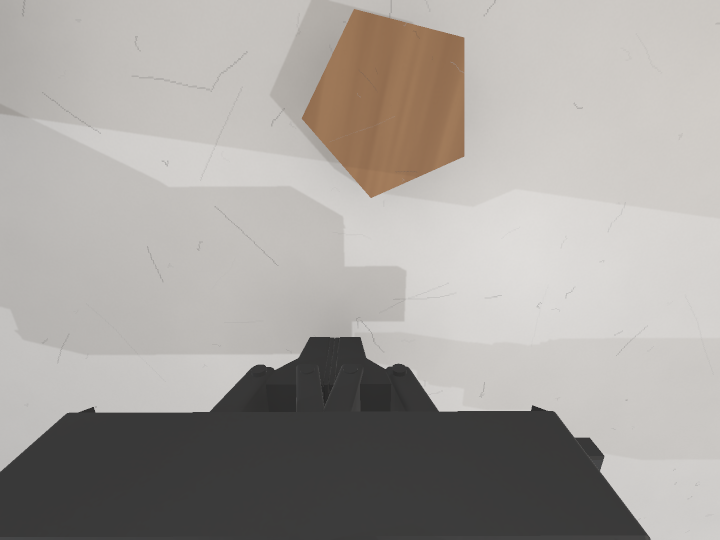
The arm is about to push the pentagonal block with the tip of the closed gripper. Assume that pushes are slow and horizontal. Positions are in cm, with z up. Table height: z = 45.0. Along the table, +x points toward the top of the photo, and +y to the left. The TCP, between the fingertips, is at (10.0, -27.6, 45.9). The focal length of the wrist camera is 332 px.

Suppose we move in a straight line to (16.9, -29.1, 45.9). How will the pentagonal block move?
It slides along with almost no turn.

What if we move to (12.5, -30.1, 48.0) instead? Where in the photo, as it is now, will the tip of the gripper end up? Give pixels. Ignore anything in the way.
(409, 318)

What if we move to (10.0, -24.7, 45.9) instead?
(259, 351)
